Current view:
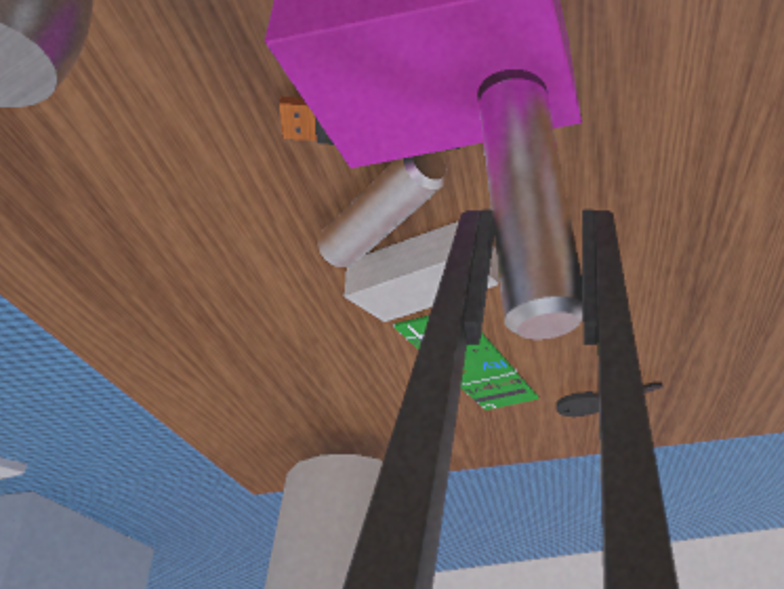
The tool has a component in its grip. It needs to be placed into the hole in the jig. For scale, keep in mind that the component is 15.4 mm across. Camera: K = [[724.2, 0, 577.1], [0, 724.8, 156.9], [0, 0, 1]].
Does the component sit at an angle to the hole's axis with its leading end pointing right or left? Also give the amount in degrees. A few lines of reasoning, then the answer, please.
Leading end at (512, 95)
50 mm back along its center line: (544, 299)
If it were straight, that would be at (529, 294)
The difference has a component of 14.7 px right
At about 5.5 px/mm, that's 14.7 / 5.5 = 2.7 mm
Its back end leans asin(2.7 / 50) = 3° that way, so its leading end points left
So: 3° left
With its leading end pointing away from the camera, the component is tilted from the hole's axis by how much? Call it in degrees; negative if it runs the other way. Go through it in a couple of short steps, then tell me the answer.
Leading end at (512, 95)
50 mm back along its center line: (544, 299)
If it were straight, that would be at (529, 294)
The difference has a component of 7.1 px farther from the camera
At about 2.65 px/mm, that's 7.1 / 2.65 = 2.7 mm
Its back end leans asin(2.7 / 50) = 3° that way, so its leading end points closer to the camera
So: -3
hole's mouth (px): (512, 94)
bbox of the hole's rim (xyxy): [477, 69, 547, 117]
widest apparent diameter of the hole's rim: 70 px
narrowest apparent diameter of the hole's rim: 49 px
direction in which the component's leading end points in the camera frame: [-0.17, -0.80, 0.58]
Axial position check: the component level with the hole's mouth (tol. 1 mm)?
yes
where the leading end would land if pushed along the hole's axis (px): (512, 94)
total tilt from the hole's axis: 4°
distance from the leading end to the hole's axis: 0.1 mm
